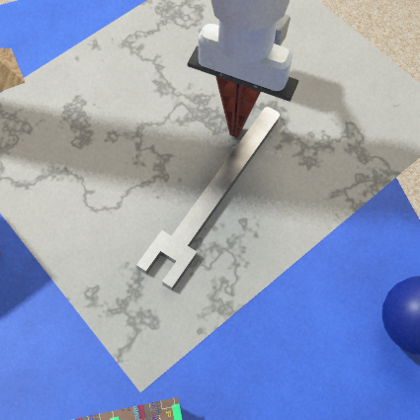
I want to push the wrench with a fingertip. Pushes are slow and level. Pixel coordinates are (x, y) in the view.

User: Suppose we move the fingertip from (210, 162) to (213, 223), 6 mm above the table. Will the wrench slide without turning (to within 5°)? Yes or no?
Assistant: Yes

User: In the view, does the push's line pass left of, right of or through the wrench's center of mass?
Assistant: Through it

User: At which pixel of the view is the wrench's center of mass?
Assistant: (211, 197)

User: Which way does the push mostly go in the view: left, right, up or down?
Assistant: down
